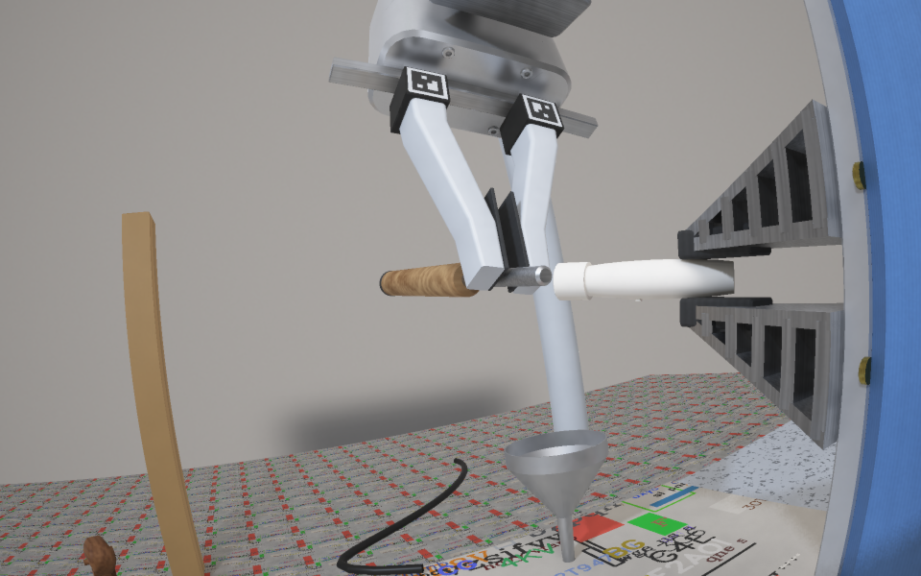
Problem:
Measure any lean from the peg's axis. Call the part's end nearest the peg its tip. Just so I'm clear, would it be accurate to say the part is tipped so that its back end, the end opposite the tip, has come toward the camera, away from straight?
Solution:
No
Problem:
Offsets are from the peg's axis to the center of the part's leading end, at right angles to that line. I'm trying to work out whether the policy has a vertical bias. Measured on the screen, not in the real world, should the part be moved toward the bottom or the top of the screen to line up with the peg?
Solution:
Top
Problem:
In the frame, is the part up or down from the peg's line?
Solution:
It's down from the line in the frame.
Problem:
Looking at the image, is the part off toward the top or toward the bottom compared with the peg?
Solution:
It's off toward the bottom of the image.
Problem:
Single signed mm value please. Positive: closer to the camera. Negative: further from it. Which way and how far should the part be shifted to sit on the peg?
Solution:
1.0
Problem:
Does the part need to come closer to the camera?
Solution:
Yes.
